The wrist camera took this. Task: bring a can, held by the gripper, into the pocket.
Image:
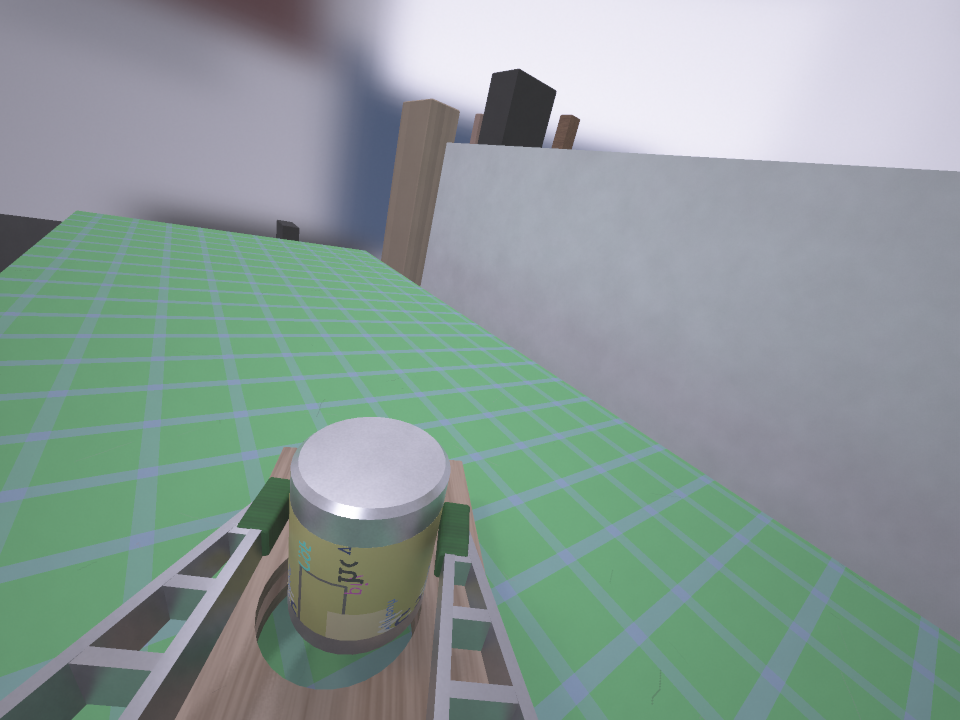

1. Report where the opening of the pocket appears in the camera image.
(344, 597)
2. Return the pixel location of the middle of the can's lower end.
(359, 586)
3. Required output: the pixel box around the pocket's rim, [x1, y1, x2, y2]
[255, 533, 421, 689]
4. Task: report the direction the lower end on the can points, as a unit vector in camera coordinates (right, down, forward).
[-0.20, 0.91, 0.37]
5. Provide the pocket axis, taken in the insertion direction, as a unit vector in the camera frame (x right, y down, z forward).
[-0.24, 0.90, 0.37]
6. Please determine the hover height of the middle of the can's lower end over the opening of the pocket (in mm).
2 mm
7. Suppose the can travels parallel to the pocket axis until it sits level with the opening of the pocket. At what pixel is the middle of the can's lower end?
(359, 589)
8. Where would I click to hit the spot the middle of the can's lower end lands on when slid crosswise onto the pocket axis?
(345, 594)
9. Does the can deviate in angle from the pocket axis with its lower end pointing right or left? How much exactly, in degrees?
right, 2°
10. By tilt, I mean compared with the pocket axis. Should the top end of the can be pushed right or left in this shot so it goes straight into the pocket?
Right.
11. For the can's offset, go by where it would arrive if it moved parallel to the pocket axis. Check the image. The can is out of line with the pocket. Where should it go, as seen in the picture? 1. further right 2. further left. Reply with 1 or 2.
2
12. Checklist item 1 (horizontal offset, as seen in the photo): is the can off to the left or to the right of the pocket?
Right
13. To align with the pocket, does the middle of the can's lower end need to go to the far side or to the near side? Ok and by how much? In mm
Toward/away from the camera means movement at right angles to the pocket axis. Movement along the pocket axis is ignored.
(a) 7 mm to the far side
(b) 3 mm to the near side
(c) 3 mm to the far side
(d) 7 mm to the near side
b
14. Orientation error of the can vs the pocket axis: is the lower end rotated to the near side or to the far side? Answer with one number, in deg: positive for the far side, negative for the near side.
0
